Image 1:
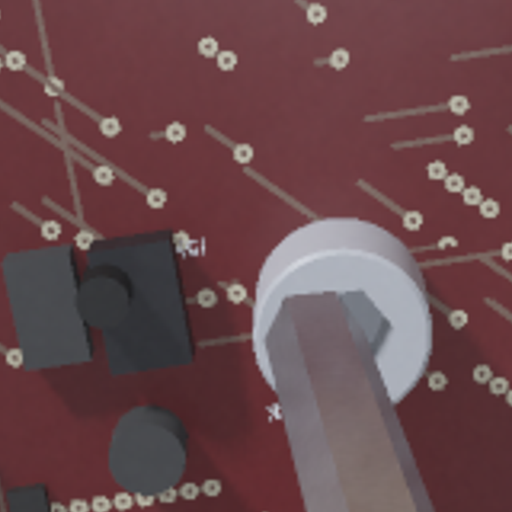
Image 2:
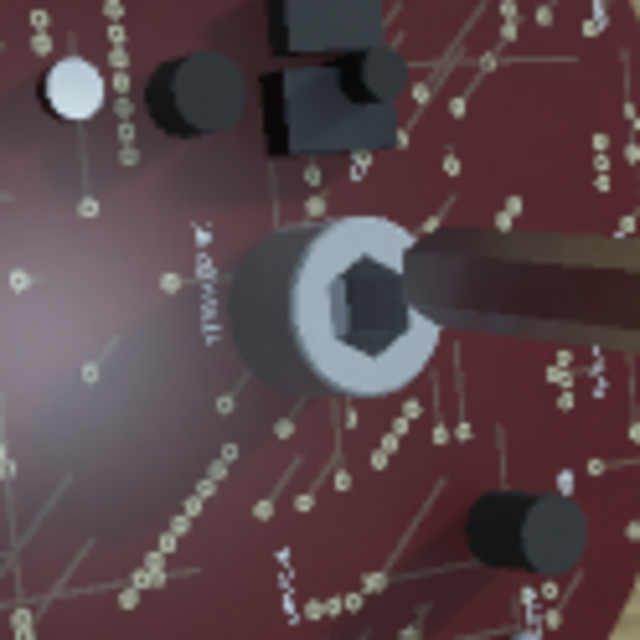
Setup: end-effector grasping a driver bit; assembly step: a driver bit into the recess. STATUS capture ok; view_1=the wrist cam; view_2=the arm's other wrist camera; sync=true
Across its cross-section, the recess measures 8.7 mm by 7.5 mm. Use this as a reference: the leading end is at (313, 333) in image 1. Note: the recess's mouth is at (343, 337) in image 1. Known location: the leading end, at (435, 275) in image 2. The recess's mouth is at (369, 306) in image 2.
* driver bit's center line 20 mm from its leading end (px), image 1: (340, 419)
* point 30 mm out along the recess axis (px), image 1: (349, 461)
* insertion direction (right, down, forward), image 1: [-0.05, -0.34, 0.94]
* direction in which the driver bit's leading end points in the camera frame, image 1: [-0.15, -0.36, 0.92]
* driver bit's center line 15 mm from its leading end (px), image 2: (545, 286)
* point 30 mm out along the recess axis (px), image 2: (600, 295)
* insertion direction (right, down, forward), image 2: [-0.55, 0.01, 0.84]
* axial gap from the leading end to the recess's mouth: 6.2 mm
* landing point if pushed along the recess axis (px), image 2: (393, 278)
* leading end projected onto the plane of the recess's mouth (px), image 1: (313, 311)
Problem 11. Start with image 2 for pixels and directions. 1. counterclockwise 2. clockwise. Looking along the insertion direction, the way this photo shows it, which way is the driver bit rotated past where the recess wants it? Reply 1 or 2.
2
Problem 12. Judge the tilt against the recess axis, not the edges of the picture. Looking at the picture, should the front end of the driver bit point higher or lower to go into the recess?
lower
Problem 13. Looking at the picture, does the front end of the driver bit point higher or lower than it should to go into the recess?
higher
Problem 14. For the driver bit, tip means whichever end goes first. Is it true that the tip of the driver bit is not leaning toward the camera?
Yes
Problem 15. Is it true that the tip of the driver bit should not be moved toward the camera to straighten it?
No
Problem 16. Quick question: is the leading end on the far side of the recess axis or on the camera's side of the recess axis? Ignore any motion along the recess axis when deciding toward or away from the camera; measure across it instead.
far side
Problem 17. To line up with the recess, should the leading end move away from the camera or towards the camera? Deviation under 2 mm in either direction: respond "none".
towards
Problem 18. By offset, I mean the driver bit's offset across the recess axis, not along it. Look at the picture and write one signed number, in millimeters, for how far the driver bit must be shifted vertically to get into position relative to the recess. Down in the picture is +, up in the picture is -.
+2.2 mm
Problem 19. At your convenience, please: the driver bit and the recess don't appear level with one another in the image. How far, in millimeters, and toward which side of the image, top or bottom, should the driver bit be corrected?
Toward the bottom, 2.2 mm
